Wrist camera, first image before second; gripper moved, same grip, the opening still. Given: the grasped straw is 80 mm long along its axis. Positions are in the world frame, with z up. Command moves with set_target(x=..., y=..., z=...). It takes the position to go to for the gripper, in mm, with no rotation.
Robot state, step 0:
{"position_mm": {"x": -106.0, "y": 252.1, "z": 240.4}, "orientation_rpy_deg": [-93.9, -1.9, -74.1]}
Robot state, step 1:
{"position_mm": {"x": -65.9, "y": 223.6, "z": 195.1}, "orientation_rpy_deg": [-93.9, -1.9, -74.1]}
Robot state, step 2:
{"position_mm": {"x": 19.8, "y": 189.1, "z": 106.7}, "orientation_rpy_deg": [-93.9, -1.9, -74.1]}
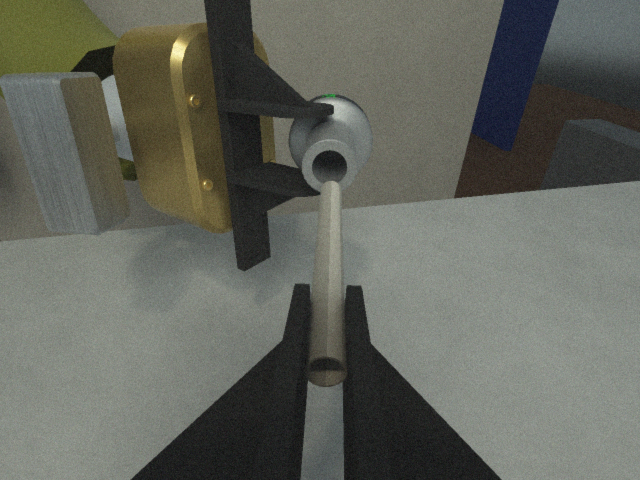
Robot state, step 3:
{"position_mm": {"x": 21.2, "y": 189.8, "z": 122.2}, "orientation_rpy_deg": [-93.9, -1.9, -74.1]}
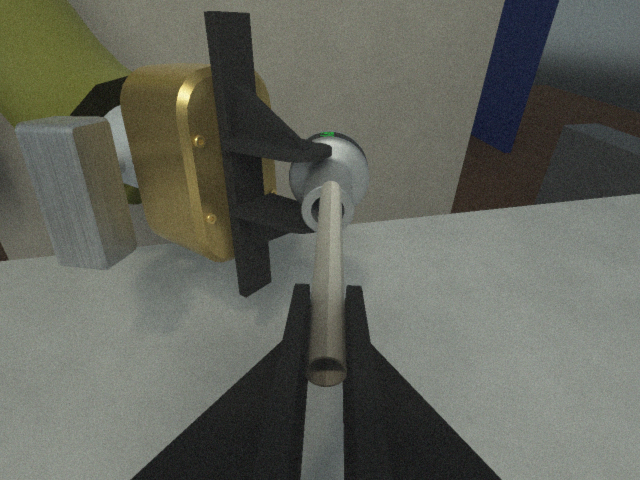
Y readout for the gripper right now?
189.8

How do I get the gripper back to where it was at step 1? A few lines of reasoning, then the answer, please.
Now at {"x": 21.2, "y": 189.8, "z": 122.2}
Move by {"x": -87.1, "y": 33.8, "z": 72.9}
x: 21.2 - 87.1 = -65.9
y: 189.8 + 33.8 = 223.6
z: 122.2 + 72.9 = 195.1
Answer: set_target(x=-65.9, y=223.6, z=195.1)
